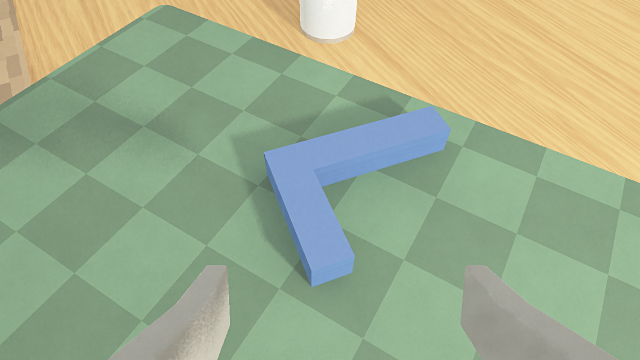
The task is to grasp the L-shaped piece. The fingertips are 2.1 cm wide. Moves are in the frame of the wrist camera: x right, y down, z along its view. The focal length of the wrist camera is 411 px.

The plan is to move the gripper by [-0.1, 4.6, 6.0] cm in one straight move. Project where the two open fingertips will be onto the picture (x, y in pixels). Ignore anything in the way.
[255, 359] and [415, 359]

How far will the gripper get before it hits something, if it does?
All the way
